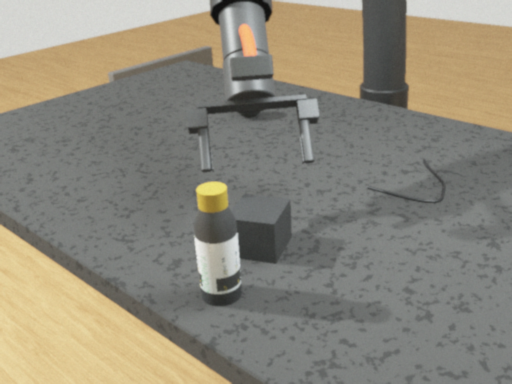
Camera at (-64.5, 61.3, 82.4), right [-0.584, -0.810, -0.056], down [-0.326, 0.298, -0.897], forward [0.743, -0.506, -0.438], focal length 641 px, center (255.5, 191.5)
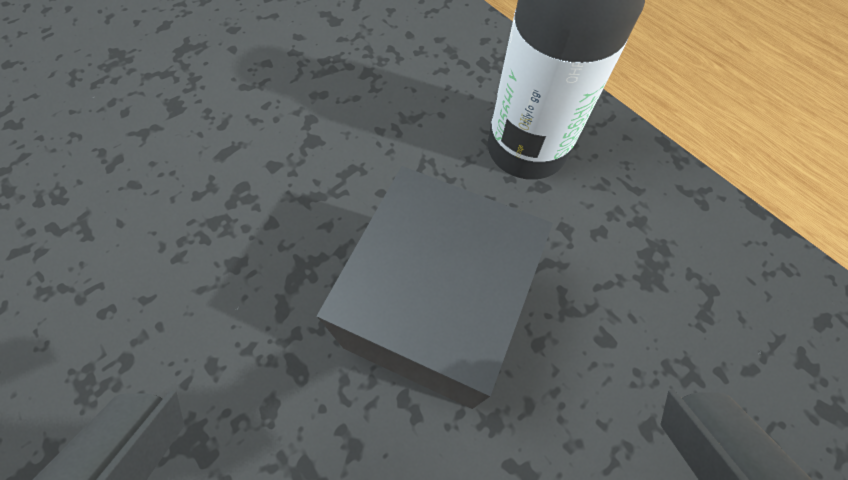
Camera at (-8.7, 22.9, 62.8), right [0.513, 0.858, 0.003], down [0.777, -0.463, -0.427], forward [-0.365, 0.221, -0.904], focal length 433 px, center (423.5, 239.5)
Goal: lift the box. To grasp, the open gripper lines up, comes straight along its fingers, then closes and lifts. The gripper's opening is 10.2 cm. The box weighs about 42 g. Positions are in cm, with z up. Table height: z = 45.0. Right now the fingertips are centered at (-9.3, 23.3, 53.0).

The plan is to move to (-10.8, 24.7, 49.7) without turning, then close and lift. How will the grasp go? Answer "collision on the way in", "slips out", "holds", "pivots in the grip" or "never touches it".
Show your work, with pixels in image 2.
Open fingertips: (266, 342) and (606, 342)
Their height above the table: 4.7 cm
Way in: clear.
The fingers overlap it by 0.7 cm from their tips.
They meet a corner or a slope.
That's too steep for friction to hold.
Answer: slips out

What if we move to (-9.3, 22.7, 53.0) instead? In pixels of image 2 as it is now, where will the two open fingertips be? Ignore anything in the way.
(152, 423) and (642, 423)

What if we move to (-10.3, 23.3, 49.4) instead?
(232, 385) and (577, 385)

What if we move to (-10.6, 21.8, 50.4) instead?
(163, 399) and (542, 399)

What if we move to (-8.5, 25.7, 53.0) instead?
(301, 378) and (769, 378)
